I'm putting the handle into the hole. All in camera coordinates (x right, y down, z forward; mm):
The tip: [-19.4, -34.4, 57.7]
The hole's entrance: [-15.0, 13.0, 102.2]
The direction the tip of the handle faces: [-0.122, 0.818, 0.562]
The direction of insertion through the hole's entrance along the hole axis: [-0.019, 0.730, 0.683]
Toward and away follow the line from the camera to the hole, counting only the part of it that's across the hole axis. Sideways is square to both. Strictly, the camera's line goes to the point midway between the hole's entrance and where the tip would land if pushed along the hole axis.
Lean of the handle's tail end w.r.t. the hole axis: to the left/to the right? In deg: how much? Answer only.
Right, 8 degrees

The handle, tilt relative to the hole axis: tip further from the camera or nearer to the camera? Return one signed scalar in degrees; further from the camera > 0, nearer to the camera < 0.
-7

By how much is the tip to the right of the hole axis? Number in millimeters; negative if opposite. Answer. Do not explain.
-6
